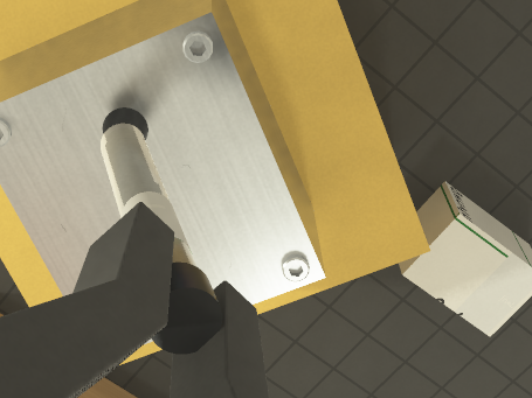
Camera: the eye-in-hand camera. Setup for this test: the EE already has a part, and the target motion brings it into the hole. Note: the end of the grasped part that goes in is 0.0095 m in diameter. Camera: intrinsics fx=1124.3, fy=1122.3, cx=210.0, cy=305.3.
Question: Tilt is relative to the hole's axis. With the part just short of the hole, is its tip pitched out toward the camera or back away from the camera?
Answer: Back away from the camera

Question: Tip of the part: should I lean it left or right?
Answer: Right.

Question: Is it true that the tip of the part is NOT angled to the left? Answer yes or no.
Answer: no

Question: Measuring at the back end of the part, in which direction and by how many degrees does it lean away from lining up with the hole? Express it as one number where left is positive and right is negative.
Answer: -11°

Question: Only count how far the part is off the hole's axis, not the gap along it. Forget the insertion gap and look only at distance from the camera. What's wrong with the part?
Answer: Too close to the camera.

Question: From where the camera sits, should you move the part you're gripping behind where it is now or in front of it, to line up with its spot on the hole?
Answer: Behind
